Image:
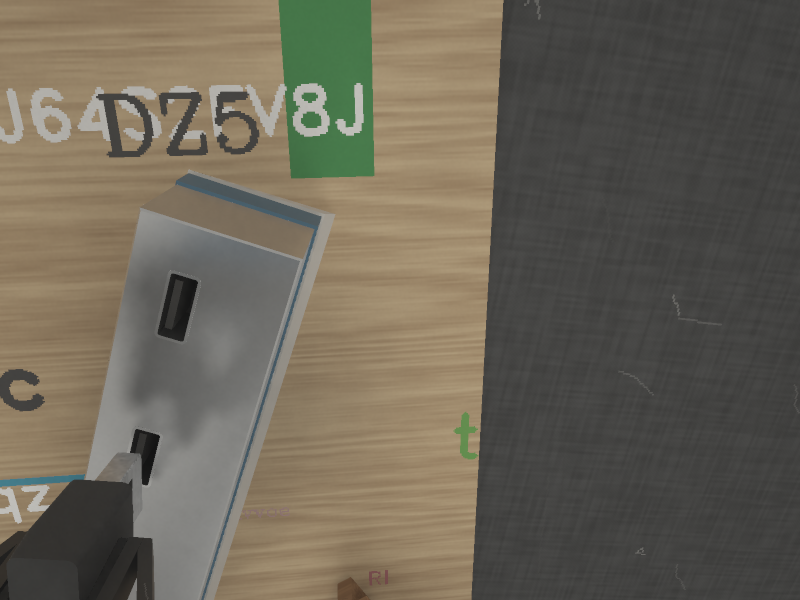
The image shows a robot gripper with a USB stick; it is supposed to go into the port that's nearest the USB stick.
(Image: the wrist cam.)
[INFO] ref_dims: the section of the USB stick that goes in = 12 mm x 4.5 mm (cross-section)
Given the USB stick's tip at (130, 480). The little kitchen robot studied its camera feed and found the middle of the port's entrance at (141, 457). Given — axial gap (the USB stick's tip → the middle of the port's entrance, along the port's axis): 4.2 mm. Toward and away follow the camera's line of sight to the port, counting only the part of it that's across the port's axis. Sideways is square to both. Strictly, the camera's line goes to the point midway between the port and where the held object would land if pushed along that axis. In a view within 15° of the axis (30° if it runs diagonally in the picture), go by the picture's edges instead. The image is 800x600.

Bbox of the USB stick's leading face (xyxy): [117, 451, 142, 509]
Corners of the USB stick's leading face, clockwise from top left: (117, 451), (141, 453), (142, 509), (119, 508)
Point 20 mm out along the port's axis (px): (98, 529)
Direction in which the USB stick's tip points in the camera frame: [-0.02, -0.27, 0.96]
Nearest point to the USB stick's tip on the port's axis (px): (133, 470)
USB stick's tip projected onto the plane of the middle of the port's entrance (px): (138, 467)
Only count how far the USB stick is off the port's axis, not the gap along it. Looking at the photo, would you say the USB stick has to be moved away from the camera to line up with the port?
No
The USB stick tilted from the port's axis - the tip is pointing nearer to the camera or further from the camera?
Further
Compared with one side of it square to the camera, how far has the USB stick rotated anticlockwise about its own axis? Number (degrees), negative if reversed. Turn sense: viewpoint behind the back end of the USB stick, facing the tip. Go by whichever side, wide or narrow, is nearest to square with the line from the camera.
32
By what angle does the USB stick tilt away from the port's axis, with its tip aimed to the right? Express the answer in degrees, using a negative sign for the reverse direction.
3
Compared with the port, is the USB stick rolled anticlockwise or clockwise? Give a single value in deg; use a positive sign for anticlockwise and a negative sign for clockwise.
14
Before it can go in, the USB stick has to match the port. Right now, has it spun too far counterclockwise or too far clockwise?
counterclockwise
